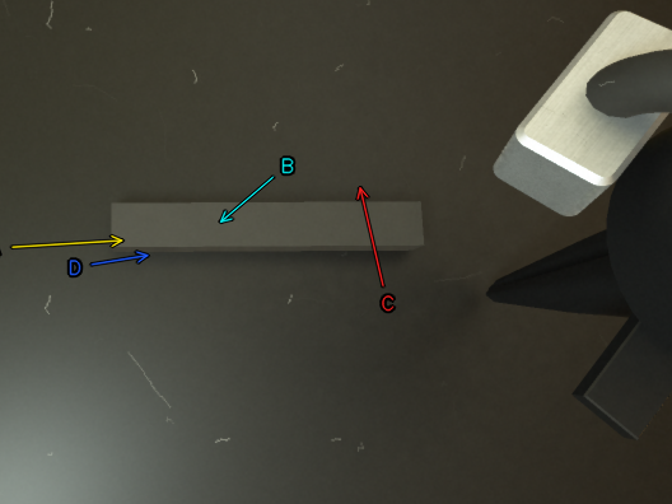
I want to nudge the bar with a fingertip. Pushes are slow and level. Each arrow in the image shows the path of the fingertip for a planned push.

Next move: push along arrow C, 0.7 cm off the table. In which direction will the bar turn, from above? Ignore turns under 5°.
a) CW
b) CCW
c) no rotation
b
